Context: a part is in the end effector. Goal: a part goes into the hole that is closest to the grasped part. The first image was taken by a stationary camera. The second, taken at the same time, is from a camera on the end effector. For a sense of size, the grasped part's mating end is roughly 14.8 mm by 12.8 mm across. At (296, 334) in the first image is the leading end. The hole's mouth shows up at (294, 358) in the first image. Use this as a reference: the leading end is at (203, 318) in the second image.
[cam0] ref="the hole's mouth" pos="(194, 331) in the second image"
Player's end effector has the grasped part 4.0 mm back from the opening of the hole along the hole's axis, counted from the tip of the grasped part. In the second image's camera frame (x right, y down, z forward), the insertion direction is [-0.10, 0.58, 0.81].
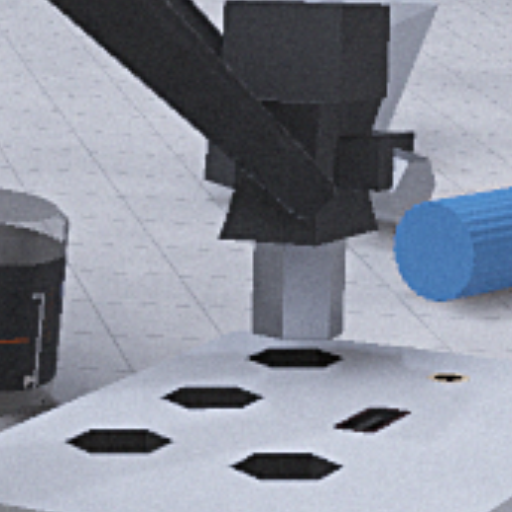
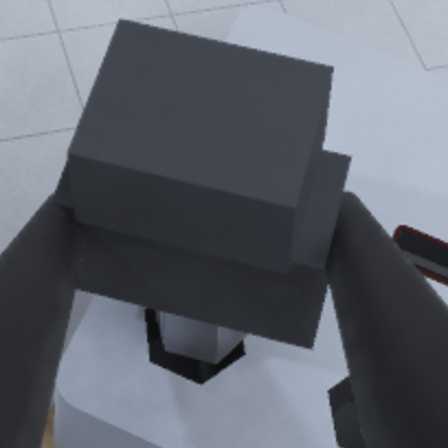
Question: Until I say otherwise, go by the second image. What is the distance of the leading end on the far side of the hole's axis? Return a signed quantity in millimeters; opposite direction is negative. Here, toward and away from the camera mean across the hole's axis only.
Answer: +0.5
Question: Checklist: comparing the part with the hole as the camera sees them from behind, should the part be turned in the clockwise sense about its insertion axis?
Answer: Yes
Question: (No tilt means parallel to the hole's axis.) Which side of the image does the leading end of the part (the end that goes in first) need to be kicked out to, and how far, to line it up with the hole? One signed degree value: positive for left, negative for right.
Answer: 6°
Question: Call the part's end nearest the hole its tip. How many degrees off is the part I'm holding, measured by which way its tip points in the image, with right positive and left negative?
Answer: 6°
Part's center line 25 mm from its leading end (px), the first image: (302, 177)
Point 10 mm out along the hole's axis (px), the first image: (295, 296)
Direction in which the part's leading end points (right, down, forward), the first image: [-0.03, 1.00, 0.02]
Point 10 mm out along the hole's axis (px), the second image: (201, 302)
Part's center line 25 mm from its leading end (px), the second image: (203, 230)
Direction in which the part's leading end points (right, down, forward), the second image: [0.00, 0.61, 0.79]
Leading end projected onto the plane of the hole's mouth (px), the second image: (200, 329)
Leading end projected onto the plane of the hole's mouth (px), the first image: (296, 359)
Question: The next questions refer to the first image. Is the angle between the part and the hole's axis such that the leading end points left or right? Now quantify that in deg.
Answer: 2° left
